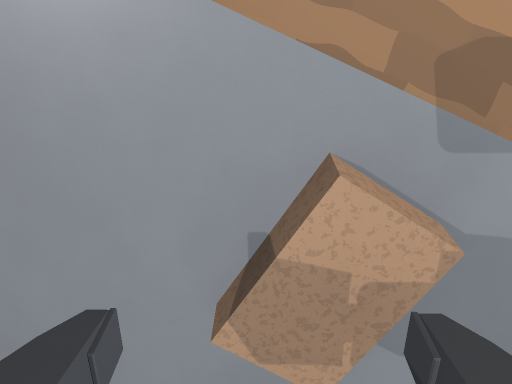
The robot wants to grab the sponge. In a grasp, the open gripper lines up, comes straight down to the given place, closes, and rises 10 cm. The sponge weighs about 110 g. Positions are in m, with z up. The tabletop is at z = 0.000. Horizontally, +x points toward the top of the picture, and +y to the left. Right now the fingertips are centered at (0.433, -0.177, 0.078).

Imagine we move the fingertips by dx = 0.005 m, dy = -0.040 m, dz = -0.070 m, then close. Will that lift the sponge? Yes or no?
No
